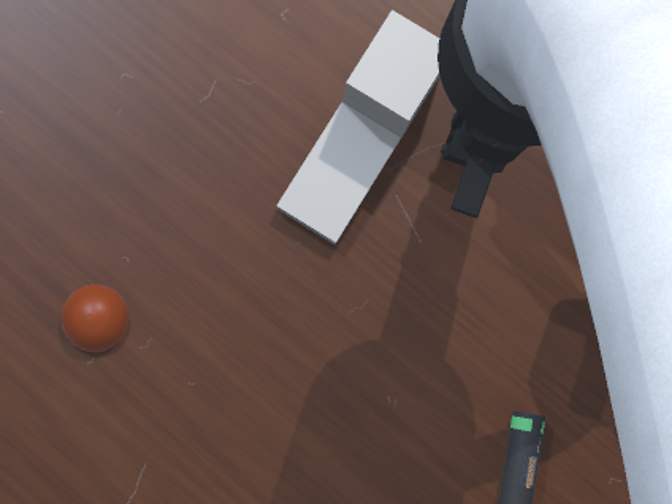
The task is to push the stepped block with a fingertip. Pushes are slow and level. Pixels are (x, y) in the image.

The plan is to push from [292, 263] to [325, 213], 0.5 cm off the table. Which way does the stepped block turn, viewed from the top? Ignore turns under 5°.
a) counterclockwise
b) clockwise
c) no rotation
c
